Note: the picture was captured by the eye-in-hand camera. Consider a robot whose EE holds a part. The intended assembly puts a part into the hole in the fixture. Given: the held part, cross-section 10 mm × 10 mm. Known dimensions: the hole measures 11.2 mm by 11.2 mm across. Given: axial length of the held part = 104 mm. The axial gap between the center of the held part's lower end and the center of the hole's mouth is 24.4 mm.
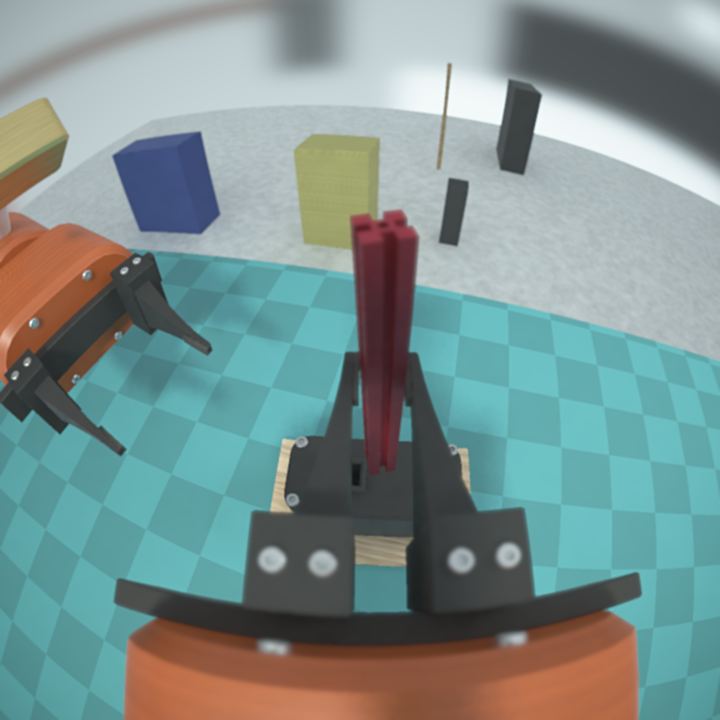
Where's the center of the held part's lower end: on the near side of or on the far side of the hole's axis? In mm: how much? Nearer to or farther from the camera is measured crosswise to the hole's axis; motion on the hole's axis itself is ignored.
near side, 3.7 mm
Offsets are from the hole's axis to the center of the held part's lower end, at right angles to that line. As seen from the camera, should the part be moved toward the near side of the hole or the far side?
far
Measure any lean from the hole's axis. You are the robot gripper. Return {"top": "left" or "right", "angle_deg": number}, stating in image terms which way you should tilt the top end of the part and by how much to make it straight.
{"top": "right", "angle_deg": 2}
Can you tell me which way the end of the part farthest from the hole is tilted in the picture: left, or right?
Left
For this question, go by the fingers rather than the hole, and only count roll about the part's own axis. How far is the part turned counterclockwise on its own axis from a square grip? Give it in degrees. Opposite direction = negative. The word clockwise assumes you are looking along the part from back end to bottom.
+13
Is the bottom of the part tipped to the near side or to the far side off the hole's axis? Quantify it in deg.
near side, 1 degree
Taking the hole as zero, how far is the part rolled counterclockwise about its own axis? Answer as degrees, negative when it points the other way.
+16
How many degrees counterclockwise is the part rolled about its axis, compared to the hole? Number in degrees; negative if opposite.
+16
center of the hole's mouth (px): (348, 473)
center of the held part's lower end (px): (379, 461)
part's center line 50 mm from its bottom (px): (381, 394)
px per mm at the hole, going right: 2.2
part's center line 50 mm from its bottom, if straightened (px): (388, 396)
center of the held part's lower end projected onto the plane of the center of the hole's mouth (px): (377, 481)
